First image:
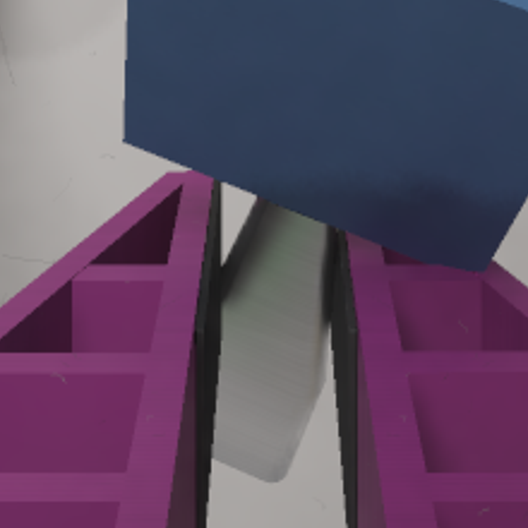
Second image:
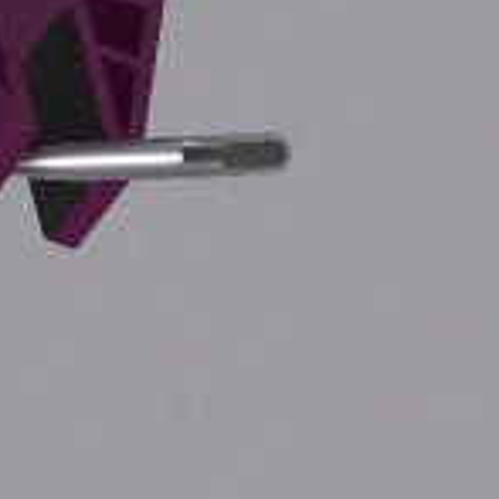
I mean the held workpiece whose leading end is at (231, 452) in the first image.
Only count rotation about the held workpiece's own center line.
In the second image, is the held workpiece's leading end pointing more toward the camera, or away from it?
Toward
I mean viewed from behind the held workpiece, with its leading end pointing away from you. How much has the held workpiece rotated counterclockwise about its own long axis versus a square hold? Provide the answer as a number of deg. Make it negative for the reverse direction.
-20
